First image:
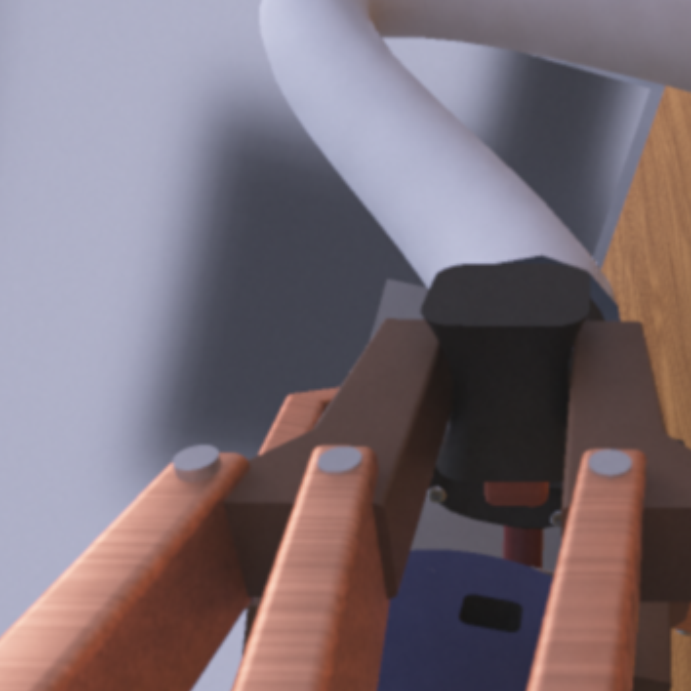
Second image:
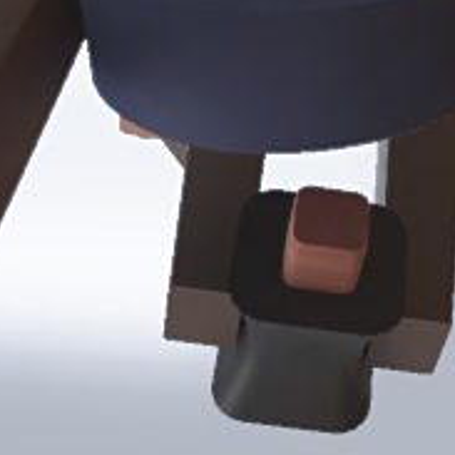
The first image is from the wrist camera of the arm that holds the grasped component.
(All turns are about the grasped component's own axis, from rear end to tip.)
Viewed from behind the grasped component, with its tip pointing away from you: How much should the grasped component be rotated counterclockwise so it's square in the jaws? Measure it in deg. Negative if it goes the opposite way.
0
